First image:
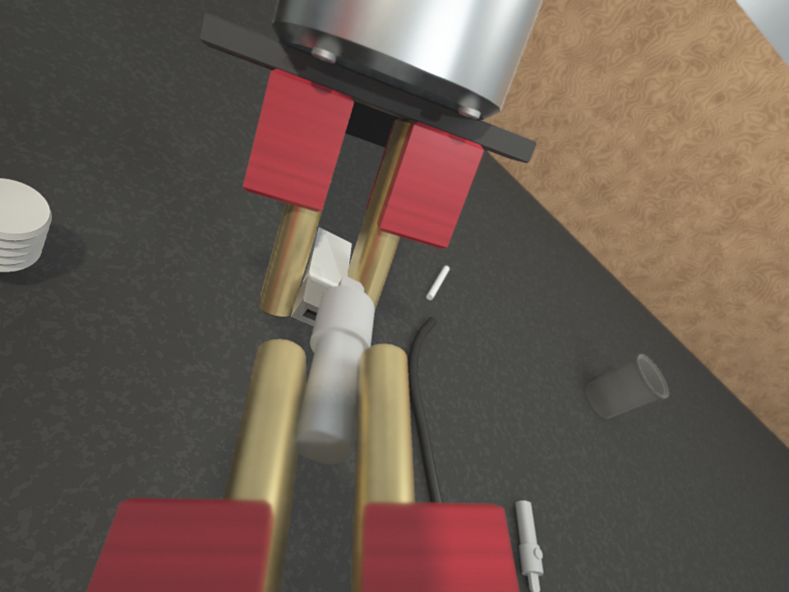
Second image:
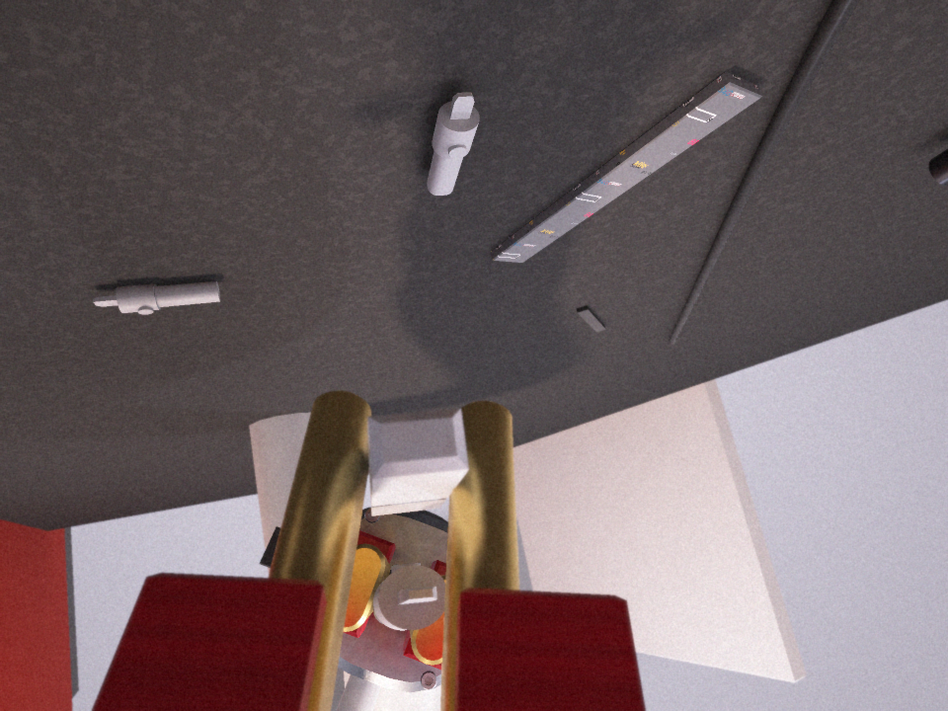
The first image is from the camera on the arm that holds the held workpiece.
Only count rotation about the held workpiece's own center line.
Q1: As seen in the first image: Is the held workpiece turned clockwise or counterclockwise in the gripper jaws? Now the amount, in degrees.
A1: clockwise, 25 deg
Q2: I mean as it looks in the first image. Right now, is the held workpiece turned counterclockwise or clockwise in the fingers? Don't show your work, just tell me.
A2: clockwise
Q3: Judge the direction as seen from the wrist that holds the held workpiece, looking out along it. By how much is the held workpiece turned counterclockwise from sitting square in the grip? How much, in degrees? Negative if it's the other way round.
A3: -25
